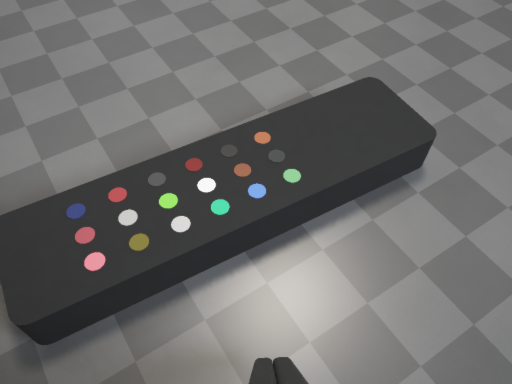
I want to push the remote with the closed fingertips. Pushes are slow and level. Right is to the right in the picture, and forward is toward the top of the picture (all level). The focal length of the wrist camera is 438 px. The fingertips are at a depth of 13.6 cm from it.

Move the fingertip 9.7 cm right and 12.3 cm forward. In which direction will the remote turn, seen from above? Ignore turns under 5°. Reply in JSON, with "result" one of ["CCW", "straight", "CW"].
{"result": "straight"}
